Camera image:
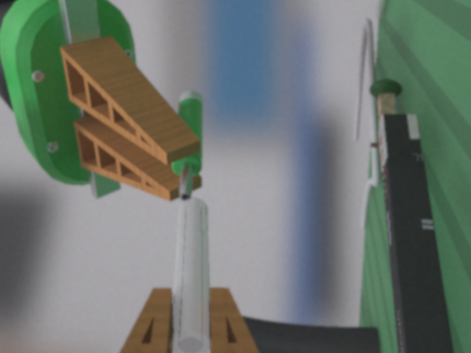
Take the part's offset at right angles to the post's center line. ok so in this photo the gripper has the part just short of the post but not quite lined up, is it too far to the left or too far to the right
too far to the right
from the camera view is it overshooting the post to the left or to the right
to the right
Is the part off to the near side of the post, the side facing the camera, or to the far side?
far
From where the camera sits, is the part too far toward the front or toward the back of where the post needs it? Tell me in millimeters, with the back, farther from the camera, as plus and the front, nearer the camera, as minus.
+1.9 mm
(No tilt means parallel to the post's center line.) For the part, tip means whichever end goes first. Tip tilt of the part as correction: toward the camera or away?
As correction, the tip should be tilted 4° toward the camera.
